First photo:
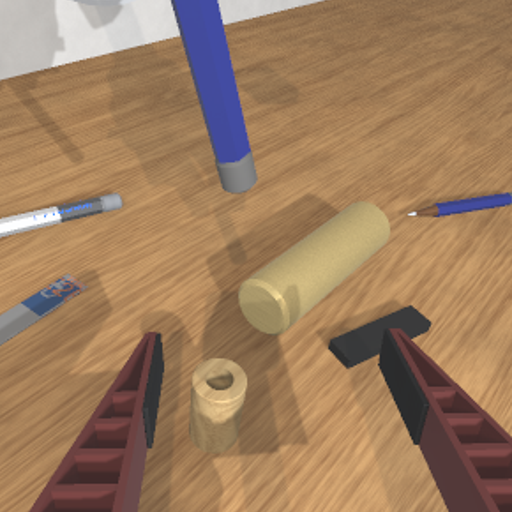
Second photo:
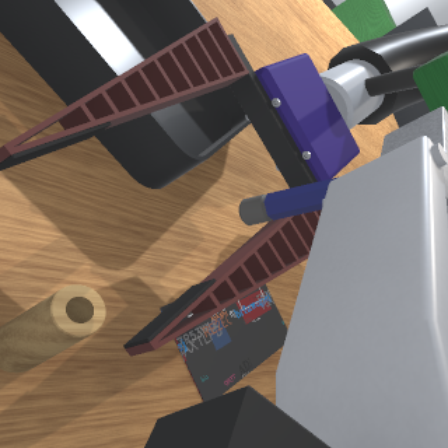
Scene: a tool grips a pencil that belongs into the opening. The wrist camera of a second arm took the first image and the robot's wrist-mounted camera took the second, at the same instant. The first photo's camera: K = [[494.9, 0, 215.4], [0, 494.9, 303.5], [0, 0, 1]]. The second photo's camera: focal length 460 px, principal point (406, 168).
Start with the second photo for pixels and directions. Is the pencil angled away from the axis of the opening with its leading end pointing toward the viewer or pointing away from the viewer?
toward
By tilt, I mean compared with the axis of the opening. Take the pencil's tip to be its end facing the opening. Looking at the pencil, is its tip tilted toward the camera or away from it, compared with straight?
toward
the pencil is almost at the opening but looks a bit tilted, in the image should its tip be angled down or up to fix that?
its tip should be angled down.
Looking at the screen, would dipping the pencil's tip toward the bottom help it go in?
Yes
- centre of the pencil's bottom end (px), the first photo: (240, 185)
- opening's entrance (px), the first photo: (219, 378)
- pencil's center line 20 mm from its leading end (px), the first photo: (220, 106)
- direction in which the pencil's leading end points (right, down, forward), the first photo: [0.24, 0.65, 0.72]
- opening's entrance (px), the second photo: (80, 309)
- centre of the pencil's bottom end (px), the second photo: (244, 213)
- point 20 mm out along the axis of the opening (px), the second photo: (119, 286)
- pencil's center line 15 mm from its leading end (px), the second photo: (289, 202)
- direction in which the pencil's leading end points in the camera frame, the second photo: [-0.97, 0.22, 0.09]
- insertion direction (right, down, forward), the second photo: [-0.85, 0.48, 0.23]
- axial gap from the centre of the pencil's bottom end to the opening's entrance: 75.2 mm
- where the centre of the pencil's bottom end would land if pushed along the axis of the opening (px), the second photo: (81, 309)
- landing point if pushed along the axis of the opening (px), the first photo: (218, 379)
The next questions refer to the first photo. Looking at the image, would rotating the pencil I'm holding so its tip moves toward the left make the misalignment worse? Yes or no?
No
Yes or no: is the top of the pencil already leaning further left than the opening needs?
yes
